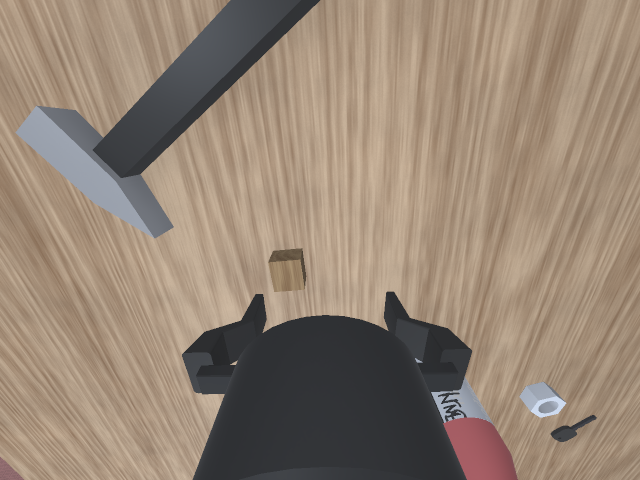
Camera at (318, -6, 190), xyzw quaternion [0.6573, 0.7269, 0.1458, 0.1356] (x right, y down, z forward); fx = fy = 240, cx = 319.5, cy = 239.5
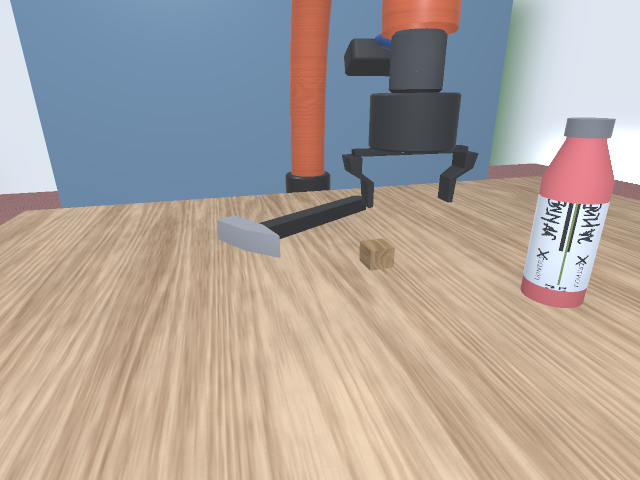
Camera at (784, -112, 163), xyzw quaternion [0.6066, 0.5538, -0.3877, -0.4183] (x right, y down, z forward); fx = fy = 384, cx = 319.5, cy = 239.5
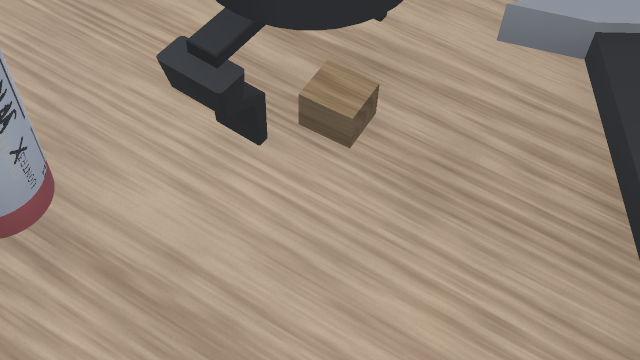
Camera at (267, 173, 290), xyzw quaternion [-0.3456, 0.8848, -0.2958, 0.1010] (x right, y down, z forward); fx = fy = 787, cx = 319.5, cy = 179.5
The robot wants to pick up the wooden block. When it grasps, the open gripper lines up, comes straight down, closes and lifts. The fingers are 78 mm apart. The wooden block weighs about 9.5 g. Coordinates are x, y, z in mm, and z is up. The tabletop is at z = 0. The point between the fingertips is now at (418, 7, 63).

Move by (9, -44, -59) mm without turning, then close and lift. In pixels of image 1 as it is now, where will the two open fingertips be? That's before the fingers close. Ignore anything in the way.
(229, 267) and (317, 266)

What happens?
It's held firmly, and lifts cleanly.

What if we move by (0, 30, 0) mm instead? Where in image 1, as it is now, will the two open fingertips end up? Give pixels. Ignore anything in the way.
(311, 311) and (430, 309)

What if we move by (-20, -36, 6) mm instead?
(203, 281) and (334, 278)

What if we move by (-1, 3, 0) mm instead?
(269, 306) and (389, 304)

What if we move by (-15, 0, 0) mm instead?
(265, 287) and (389, 285)

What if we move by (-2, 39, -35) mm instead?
(324, 281) and (423, 279)

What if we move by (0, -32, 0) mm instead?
(216, 303) and (336, 301)

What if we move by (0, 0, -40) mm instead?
(275, 274) and (372, 273)

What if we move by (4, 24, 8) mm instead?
(299, 323) and (423, 322)
